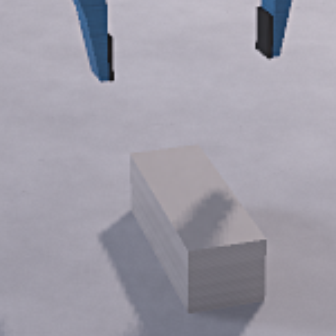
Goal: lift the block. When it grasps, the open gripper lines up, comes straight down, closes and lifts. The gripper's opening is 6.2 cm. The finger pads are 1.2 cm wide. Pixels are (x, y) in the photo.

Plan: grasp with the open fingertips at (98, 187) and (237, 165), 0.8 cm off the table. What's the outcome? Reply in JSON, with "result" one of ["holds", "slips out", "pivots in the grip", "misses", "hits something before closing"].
{"result": "misses"}
